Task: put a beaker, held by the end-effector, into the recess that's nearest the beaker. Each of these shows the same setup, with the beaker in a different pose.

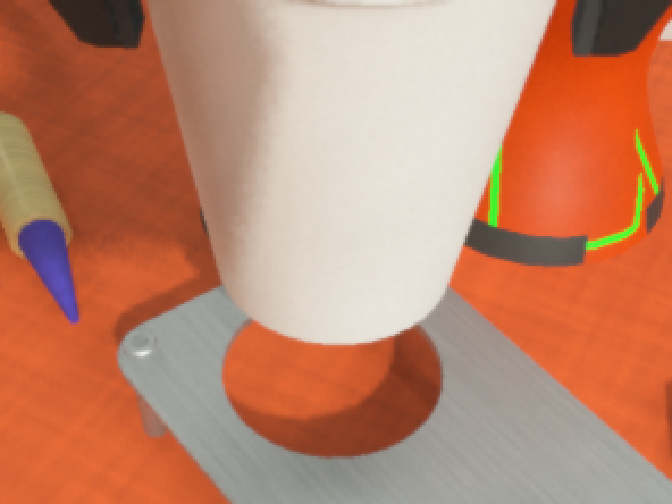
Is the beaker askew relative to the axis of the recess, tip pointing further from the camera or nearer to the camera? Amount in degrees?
0.0 degrees

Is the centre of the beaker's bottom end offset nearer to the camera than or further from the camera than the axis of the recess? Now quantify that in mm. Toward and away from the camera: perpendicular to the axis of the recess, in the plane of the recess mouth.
0.5 mm further
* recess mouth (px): [332, 369]
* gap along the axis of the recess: 25.1 mm

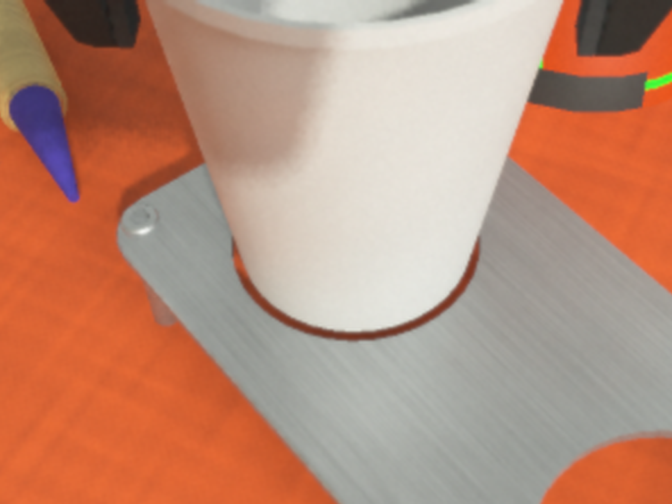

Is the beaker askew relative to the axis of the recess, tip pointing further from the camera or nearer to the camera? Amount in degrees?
0.0 degrees

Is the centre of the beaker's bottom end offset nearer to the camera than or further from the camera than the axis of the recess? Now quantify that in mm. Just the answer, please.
0.0 mm
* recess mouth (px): [355, 240]
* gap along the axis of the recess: 0.4 mm

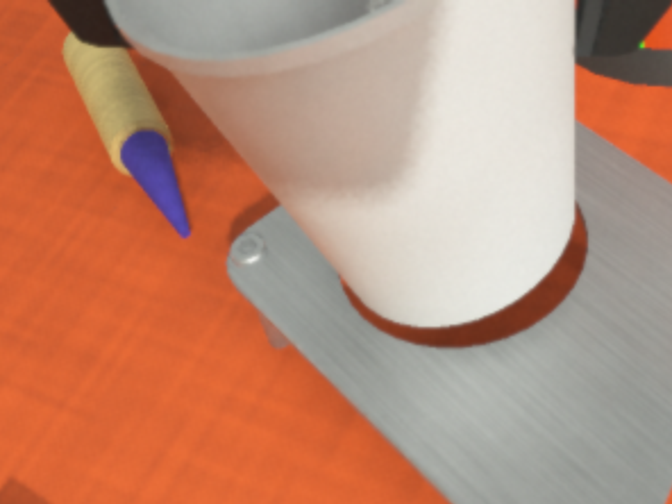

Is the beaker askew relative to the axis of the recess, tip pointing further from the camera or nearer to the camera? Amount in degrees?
0.4 degrees nearer

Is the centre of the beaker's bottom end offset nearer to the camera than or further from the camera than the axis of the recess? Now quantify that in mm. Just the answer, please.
0.3 mm further
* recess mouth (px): [459, 246]
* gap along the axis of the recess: 3.5 mm

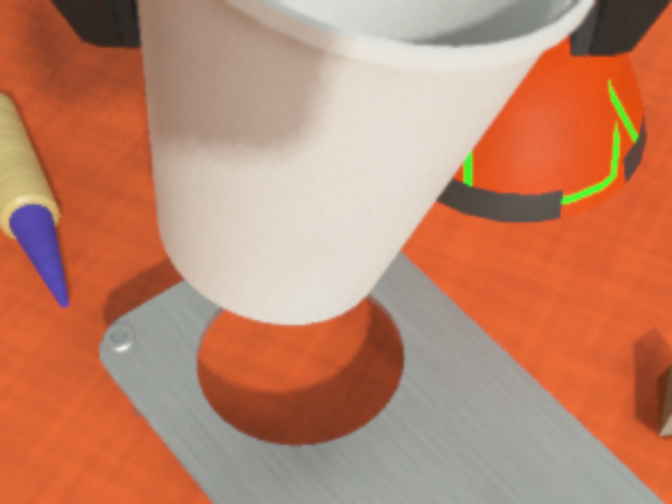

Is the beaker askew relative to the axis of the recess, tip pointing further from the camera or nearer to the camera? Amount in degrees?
3.1 degrees further

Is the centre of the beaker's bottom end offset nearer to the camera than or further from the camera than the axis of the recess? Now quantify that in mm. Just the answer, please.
0.7 mm further
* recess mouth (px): [300, 355]
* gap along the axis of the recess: 33.3 mm

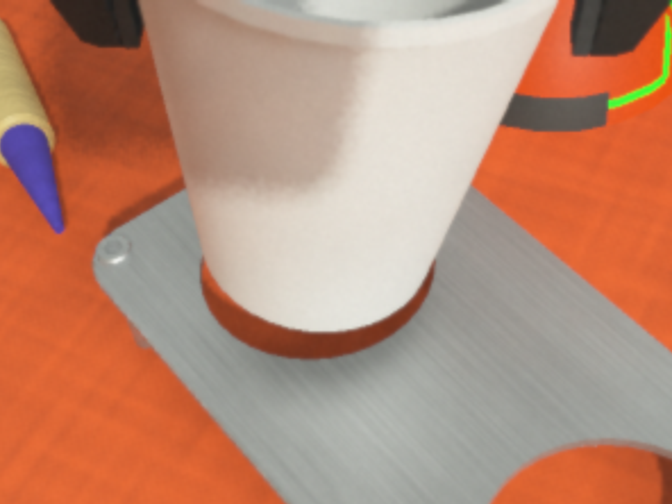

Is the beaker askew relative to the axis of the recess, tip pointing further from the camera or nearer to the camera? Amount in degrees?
1.1 degrees further

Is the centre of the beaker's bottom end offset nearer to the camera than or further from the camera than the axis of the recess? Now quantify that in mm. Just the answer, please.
2.4 mm nearer
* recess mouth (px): [316, 263]
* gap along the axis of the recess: 8.2 mm
